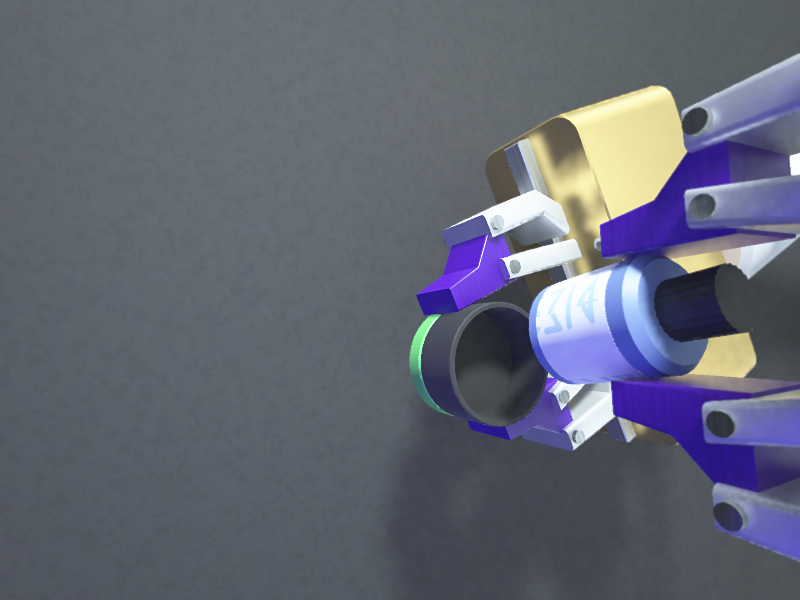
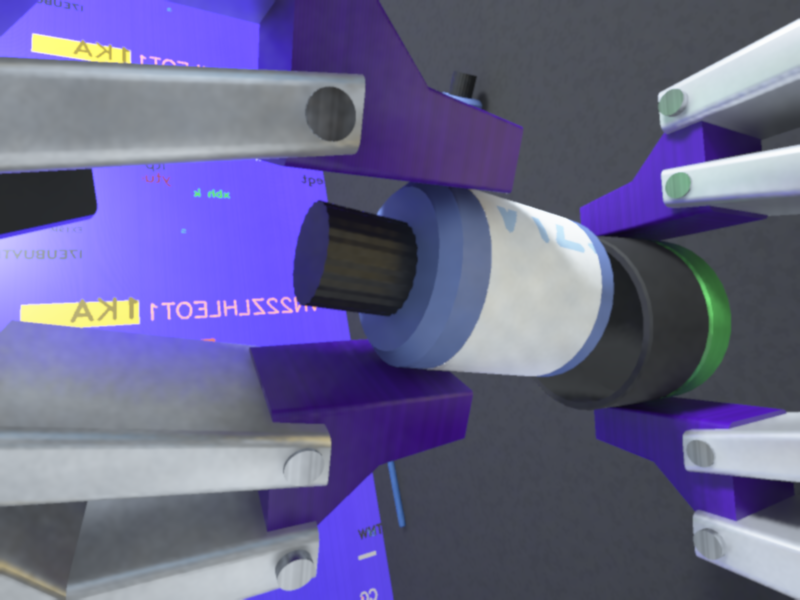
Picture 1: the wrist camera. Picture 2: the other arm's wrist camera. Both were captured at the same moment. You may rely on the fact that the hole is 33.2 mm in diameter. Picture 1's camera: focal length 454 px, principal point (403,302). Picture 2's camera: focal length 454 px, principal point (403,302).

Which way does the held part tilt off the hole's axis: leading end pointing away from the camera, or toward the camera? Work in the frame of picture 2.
Away

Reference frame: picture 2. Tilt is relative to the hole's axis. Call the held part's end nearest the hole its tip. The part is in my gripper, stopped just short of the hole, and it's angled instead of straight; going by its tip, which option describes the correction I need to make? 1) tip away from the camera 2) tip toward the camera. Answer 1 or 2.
2

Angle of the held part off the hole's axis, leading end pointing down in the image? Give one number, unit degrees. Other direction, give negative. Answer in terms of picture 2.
8

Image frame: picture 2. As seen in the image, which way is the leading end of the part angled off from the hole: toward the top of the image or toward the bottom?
bottom

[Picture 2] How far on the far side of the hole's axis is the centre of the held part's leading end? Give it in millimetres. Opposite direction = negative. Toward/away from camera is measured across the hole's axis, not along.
-10.5

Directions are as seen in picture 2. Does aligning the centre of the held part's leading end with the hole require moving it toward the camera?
No

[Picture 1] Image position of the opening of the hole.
(502,363)

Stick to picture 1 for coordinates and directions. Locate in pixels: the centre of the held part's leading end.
(562,334)

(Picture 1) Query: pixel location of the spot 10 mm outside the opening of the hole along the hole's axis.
(526,365)

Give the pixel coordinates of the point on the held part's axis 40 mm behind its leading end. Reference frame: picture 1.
(717,301)

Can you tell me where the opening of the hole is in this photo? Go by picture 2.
(570,322)

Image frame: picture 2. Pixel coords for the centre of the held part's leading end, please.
(551,298)

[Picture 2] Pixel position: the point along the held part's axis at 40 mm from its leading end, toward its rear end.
(335,258)

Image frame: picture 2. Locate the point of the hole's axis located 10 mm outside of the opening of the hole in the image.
(534,323)

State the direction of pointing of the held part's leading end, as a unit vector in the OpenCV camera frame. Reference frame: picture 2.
[0.86, 0.13, 0.49]

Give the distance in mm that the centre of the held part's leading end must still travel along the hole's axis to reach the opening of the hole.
15.6 mm

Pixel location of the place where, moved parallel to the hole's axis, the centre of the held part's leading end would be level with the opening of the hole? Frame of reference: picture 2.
(612,297)

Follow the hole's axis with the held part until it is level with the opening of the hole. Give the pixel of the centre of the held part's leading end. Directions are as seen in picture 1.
(523,335)

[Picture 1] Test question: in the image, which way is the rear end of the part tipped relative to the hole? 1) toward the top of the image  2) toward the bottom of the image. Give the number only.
1

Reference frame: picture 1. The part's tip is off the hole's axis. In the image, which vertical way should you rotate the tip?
Up
